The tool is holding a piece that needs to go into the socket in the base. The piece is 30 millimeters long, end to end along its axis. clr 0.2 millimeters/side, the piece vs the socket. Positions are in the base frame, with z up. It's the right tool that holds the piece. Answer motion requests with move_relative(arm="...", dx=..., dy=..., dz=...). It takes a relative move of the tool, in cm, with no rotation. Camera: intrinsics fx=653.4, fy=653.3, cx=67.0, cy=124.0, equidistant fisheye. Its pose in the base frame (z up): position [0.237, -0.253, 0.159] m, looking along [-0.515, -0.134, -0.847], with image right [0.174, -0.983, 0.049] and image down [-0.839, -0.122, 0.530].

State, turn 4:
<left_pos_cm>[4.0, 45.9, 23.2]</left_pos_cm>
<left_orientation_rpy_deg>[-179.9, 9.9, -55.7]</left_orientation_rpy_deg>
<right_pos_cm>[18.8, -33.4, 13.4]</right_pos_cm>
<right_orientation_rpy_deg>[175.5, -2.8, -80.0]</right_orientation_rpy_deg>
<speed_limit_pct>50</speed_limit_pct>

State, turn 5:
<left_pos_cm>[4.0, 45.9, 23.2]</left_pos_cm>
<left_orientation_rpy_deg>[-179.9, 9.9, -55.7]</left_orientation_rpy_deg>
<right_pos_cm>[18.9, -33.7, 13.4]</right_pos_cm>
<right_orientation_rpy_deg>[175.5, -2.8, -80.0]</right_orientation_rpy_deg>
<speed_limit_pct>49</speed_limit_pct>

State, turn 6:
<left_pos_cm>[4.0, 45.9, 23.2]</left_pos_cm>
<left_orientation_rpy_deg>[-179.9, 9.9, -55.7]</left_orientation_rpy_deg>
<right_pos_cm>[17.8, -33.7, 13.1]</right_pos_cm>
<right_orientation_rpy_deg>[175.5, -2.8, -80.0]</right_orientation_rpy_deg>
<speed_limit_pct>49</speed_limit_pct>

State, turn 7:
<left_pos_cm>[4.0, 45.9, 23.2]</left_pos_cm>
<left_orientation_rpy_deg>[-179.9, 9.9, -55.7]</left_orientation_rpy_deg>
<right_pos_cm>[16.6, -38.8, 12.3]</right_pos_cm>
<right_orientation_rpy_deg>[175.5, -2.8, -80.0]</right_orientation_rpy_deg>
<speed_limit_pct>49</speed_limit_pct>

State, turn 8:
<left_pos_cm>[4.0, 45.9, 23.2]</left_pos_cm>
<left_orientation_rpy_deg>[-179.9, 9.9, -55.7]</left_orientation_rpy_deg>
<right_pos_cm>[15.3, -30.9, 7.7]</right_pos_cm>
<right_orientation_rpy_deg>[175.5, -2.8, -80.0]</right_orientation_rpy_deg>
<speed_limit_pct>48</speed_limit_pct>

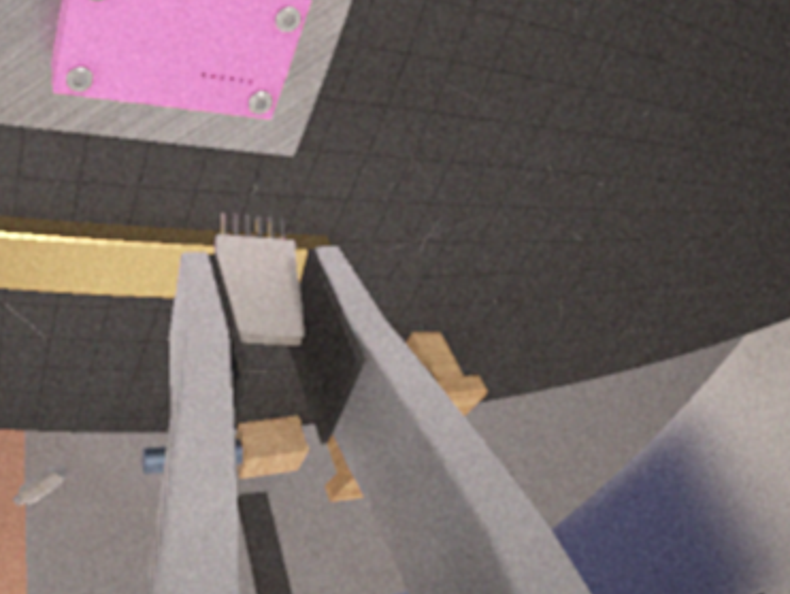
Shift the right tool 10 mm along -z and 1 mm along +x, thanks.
move_relative(arm="right", dx=0.1, dy=0.0, dz=-1.0)

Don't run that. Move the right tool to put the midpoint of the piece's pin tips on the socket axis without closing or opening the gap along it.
move_relative(arm="right", dx=1.4, dy=0.0, dz=0.0)
